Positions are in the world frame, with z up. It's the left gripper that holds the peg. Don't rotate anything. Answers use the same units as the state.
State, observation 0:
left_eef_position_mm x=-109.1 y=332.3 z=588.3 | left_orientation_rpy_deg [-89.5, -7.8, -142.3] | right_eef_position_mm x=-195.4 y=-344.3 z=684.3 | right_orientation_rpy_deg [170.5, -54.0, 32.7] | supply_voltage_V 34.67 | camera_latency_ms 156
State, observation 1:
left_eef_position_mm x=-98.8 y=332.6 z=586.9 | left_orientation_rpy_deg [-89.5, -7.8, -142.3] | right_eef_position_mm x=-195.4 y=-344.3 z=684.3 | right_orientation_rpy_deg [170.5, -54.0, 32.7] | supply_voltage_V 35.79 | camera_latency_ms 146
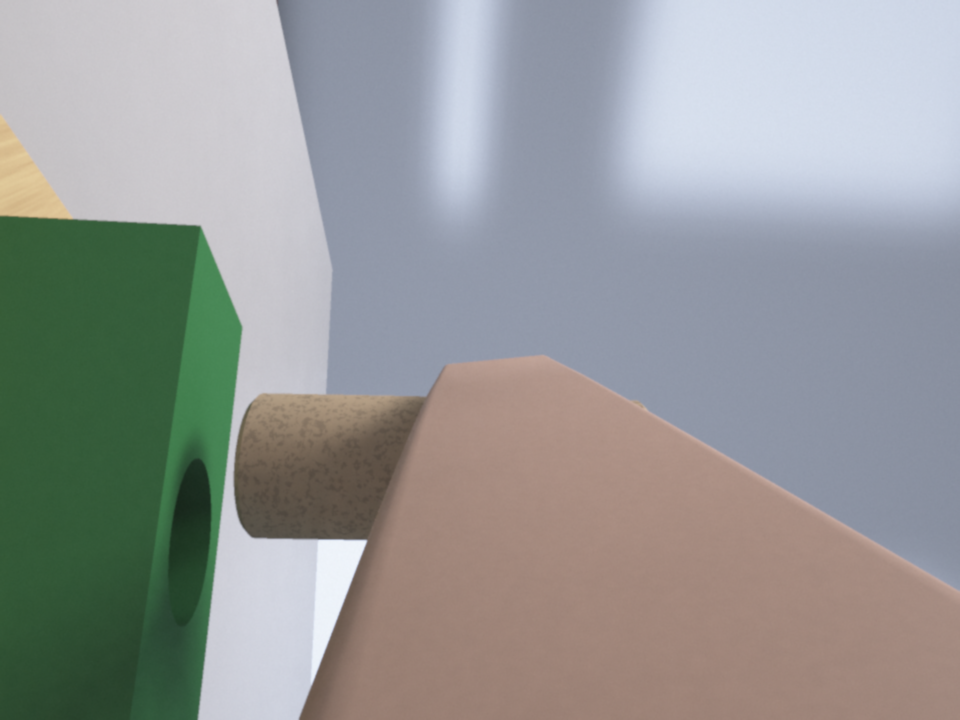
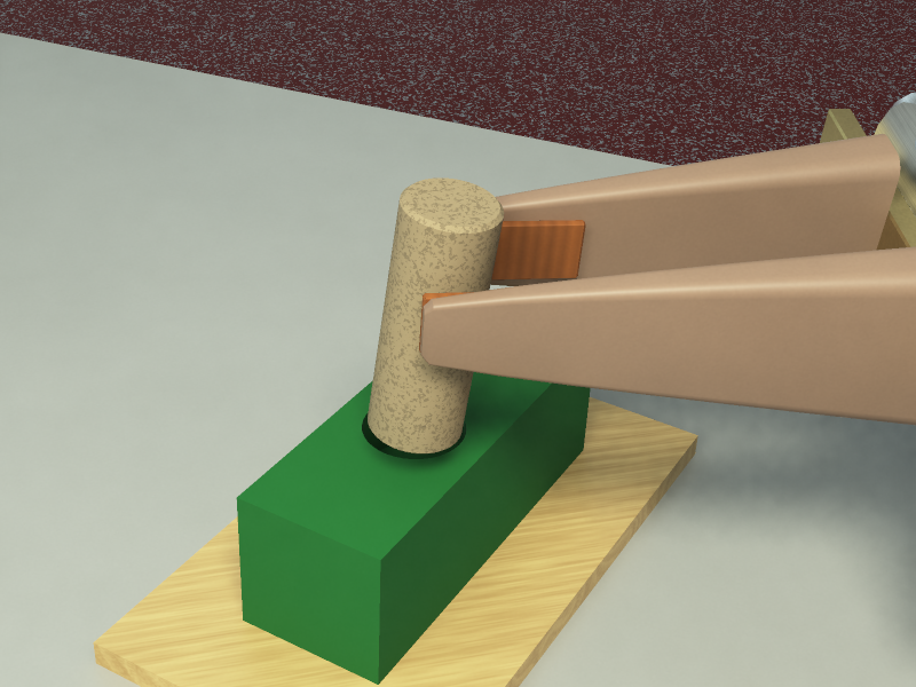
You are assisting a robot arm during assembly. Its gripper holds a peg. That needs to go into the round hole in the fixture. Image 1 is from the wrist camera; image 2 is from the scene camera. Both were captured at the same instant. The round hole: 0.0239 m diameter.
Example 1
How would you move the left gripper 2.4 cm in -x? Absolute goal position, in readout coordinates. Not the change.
x=-122.8 y=332.6 z=586.9

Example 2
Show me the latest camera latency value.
146 ms

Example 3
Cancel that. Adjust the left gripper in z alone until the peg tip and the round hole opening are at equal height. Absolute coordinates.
x=-98.8 y=332.6 z=578.1
